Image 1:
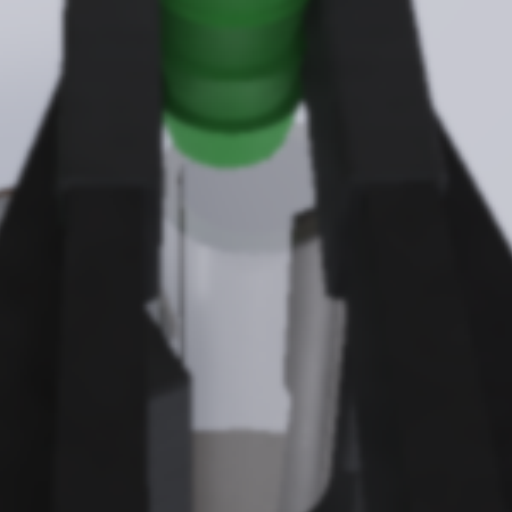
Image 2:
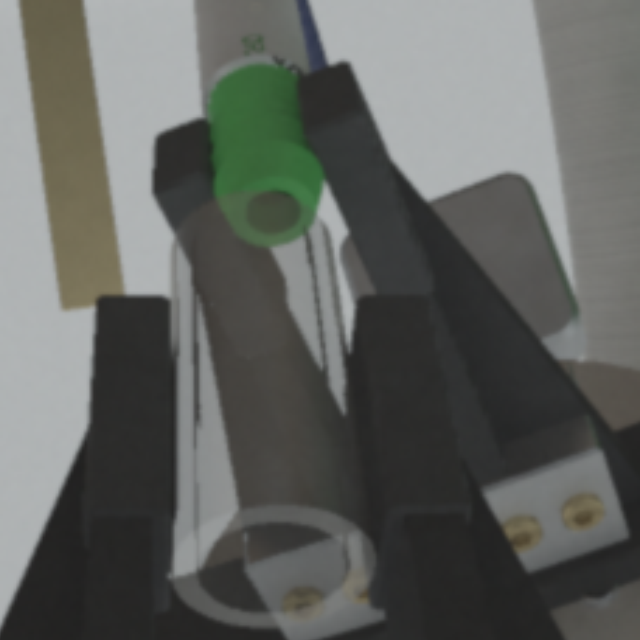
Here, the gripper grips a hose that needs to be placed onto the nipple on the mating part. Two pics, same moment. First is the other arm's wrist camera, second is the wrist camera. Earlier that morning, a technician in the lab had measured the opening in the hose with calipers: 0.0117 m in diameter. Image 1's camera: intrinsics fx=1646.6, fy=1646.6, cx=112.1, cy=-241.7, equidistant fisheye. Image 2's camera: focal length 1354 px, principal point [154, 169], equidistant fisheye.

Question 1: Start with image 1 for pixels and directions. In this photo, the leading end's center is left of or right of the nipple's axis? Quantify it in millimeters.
right, 2.2 mm
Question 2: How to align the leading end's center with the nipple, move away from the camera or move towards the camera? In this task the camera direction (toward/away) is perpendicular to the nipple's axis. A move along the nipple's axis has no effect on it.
towards
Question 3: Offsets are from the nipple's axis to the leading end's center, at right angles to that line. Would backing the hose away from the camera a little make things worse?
Yes
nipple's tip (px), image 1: [227, 128]
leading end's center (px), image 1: [254, 179]
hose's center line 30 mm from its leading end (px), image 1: [247, 417]
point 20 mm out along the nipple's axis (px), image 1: [220, 309]
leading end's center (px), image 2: [252, 253]
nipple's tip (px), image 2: [273, 212]
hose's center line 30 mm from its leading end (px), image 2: [268, 496]
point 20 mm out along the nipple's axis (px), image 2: [291, 353]
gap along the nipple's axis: 6.3 mm
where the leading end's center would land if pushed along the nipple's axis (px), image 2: [247, 212]
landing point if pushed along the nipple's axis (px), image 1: [257, 118]
